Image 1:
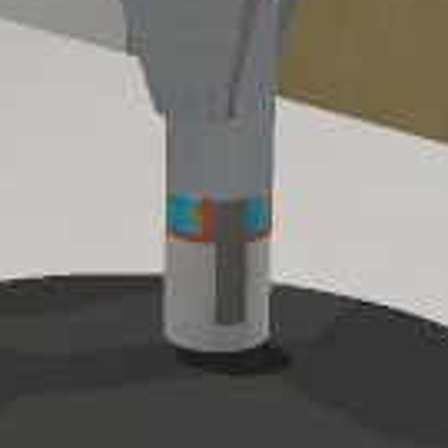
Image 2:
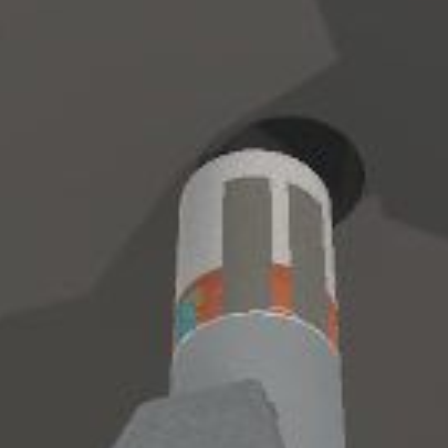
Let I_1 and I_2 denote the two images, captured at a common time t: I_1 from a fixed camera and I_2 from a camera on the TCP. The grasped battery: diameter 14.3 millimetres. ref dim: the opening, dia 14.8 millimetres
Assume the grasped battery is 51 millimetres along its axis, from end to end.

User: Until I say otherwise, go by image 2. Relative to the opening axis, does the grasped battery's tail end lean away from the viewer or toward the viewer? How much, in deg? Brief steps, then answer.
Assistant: If it were straight, the grasped battery would be seen about 38° from end-on
It's seen about 40° from end-on
Its tail end leans 40 - 38 = 2° away from the viewer, so its tip points toward the viewer
Final answer: Away, 2°
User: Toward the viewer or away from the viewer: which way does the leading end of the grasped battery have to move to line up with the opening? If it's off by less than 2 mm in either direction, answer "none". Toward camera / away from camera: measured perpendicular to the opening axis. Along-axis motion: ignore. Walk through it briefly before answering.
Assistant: Image 2: tip at x=254, y=207, opening at x=287, y=180
Image 1: tip at x=216, y=335, opening at x=238, y=358
Let g be the gap along the axis, d the offset away from image 2's camera, and s the offset to the right in image 2
s ≈ -3.2 mm
In image 2 it looks 2.4 mm out along the axis: 0.6 g + 0.8 d + 0.02 s = 2.4
In image 1 it looks 3.1 mm out along the axis: 0.94 g - 0.28 d - 0.17 s = 3.1
Solving: g = 3.0 mm, d = 0.9 mm
Final answer: none
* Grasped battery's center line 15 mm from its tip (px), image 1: x=218, y=231
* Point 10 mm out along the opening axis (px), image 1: x=241, y=288
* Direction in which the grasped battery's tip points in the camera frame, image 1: [-0.02, 0.93, 0.37]
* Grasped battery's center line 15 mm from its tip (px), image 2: x=255, y=317
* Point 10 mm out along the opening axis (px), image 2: x=289, y=246
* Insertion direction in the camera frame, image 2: [0.01, -0.72, 0.70]
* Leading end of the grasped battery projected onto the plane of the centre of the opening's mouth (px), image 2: x=255, y=188
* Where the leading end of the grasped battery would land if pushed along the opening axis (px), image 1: x=215, y=355
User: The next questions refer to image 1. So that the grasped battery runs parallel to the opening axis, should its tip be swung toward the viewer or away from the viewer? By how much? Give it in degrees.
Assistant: Toward, 2°
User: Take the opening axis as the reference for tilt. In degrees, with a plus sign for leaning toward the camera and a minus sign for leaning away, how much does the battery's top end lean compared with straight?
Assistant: +2°
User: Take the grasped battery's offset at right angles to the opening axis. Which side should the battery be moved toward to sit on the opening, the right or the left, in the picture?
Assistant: right
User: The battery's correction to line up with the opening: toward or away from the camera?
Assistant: Toward
